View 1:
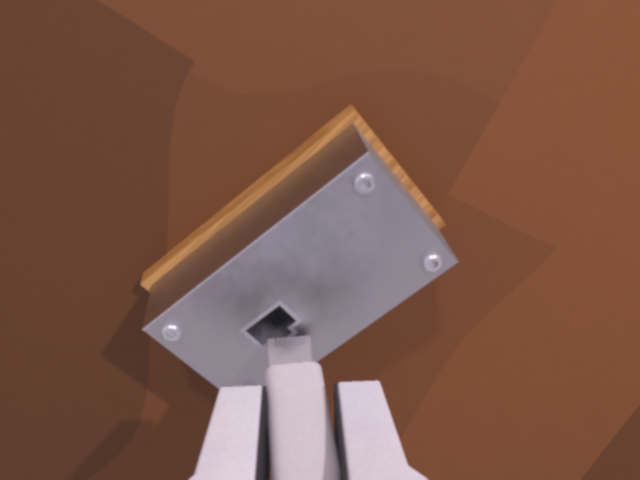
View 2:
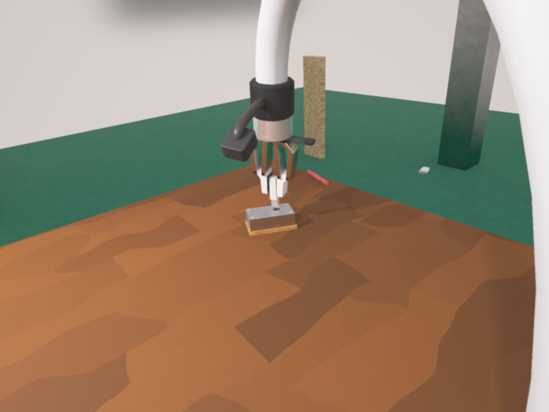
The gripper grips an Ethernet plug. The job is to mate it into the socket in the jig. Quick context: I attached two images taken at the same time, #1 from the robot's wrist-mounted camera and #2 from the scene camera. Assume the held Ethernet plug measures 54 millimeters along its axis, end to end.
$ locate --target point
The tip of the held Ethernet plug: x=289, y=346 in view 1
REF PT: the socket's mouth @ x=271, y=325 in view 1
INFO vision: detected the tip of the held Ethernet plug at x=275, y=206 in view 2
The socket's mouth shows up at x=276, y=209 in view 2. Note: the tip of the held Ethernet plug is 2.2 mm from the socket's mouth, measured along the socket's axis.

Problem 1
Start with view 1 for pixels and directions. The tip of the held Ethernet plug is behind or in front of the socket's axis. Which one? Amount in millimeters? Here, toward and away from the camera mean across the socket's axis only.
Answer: Behind, 6.0 mm
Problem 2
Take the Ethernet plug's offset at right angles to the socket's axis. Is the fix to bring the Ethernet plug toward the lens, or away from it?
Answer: Toward the lens, 6.0 mm.
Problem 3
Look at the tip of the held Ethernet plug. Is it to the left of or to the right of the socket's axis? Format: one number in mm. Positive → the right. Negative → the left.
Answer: 4.3
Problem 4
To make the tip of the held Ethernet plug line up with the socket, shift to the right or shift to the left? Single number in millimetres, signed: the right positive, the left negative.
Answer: -4.3
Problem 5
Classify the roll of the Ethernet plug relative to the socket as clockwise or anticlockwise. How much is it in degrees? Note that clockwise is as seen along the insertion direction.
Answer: Clockwise, 38 deg
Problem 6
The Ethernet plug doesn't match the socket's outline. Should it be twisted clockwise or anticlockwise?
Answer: anticlockwise
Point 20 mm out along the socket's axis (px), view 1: x=275, y=375
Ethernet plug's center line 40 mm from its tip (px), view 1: x=303, y=463
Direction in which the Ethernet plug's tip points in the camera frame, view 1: [-0.12, -0.48, 0.87]
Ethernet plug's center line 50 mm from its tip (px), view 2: x=274, y=179
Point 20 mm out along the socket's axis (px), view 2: x=276, y=198
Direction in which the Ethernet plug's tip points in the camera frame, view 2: [0.05, 0.90, 0.44]
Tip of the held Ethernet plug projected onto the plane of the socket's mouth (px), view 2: x=275, y=207
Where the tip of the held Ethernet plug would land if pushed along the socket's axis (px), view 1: x=288, y=341
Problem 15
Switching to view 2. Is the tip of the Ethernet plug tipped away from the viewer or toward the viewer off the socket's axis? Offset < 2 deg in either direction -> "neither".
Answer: neither
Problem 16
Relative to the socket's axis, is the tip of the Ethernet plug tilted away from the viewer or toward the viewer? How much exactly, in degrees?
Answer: 0 deg
